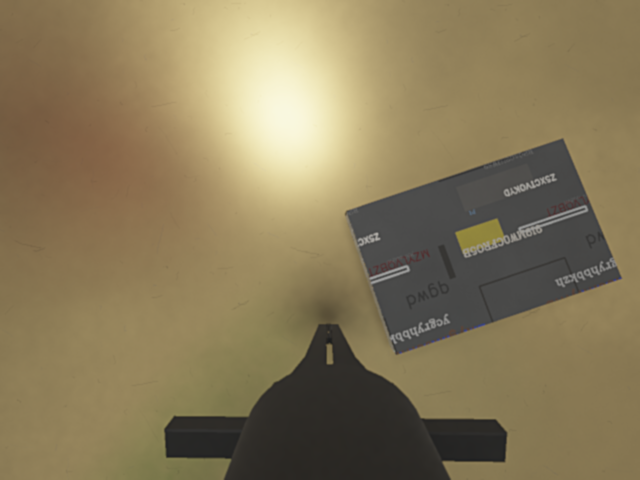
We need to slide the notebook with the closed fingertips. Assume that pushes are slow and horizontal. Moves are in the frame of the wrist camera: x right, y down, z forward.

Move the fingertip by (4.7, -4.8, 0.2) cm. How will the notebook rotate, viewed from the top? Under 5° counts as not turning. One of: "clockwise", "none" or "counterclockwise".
clockwise

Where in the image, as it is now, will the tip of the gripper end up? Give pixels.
(397, 253)
